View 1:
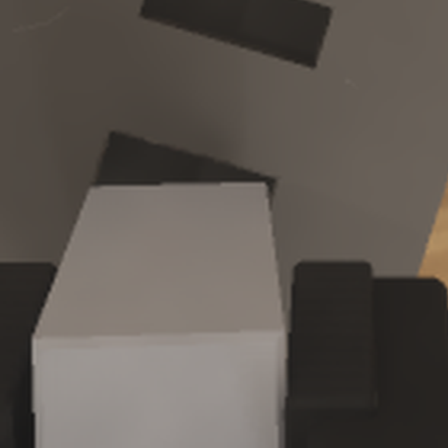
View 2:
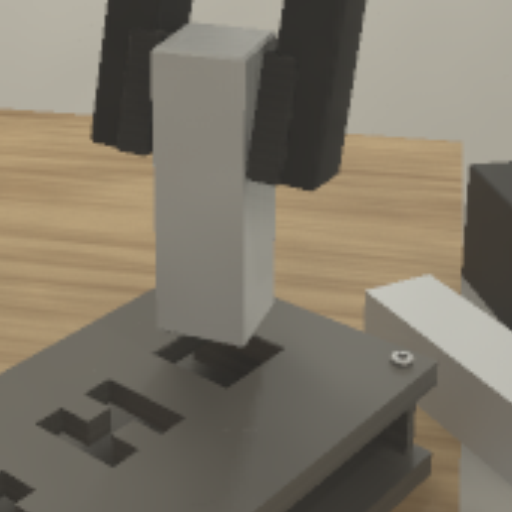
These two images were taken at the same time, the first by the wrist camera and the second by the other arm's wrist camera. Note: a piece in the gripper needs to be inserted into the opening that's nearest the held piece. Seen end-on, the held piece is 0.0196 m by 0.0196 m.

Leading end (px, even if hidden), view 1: (180, 268)
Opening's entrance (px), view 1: (168, 236)
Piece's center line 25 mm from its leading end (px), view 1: (174, 327)
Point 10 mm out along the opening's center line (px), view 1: (165, 256)
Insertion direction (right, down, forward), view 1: [-0.07, -0.11, 0.99]
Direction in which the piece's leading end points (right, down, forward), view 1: [-0.07, -0.10, 0.99]
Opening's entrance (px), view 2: (219, 350)
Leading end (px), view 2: (216, 318)
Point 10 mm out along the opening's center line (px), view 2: (219, 310)
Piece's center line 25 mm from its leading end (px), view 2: (216, 214)
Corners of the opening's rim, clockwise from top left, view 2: (154, 353), (212, 317), (283, 348), (226, 387)
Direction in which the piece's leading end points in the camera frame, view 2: [0.03, 0.95, 0.32]
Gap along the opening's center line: 6 mm
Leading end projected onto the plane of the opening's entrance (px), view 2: (216, 344)
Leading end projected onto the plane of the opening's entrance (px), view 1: (182, 255)

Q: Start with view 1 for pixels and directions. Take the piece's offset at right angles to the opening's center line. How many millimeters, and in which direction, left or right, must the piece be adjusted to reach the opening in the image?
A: 2 mm, left

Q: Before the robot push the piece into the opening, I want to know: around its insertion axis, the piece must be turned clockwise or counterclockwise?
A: Clockwise

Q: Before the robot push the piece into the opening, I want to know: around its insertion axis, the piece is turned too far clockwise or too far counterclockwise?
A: Too far counterclockwise

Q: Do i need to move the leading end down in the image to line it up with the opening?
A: No

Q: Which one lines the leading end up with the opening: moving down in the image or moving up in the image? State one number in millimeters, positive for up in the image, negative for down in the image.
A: 2
